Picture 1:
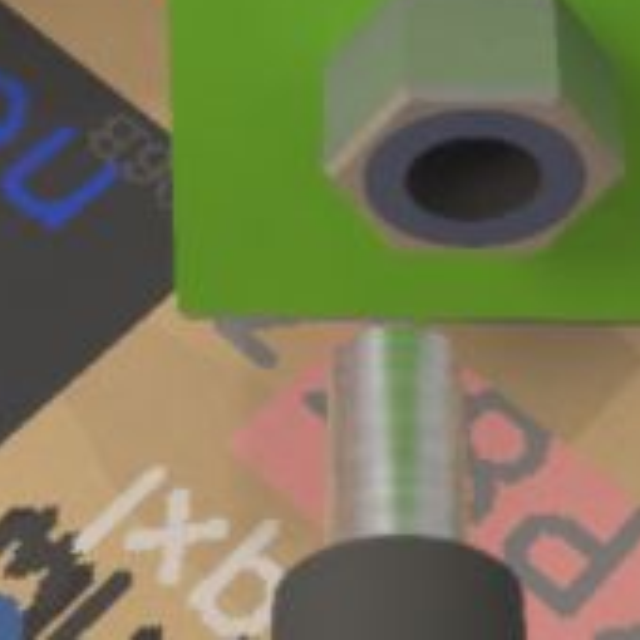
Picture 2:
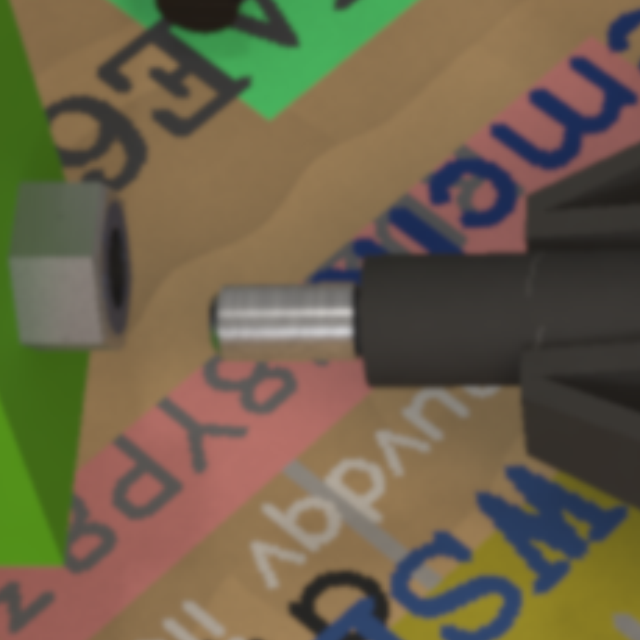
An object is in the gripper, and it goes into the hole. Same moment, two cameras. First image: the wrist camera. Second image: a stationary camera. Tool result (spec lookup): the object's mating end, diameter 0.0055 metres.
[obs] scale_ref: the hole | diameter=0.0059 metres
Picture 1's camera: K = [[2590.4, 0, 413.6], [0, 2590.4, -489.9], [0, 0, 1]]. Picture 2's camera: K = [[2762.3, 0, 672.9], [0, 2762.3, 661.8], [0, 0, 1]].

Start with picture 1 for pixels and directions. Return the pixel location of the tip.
(395, 347)

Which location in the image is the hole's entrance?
(474, 179)

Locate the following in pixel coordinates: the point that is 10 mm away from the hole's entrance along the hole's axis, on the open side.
(481, 388)

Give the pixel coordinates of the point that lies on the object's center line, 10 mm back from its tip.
(398, 577)

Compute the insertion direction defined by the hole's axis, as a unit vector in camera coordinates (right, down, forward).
[-0.01, -0.63, 0.78]

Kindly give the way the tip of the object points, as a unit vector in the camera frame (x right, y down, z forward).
[-0.02, -0.62, 0.79]

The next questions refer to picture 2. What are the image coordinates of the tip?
(213, 323)

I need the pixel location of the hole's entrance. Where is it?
(116, 268)

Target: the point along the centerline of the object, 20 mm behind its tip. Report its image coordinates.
(494, 319)

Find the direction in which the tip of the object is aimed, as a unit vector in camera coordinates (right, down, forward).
[-1.00, 0.01, 0.01]

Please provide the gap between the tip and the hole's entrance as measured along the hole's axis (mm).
6.9

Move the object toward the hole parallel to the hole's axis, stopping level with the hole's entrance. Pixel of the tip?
(117, 323)

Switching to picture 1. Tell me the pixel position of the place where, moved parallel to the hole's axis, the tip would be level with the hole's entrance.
(394, 207)

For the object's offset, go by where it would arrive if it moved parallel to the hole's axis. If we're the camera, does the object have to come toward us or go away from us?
toward us

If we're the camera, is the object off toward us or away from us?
away from us

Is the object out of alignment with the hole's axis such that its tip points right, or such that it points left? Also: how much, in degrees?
0°

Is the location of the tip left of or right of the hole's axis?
left

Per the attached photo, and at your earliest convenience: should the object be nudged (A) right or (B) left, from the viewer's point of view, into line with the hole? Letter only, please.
A

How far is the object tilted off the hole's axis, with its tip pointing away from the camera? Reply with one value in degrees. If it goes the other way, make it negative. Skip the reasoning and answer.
+1

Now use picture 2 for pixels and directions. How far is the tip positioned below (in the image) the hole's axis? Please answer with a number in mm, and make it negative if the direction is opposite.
+3.9

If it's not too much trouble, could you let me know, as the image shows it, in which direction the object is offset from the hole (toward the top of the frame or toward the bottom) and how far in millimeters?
Toward the bottom of the frame, 3.9 mm
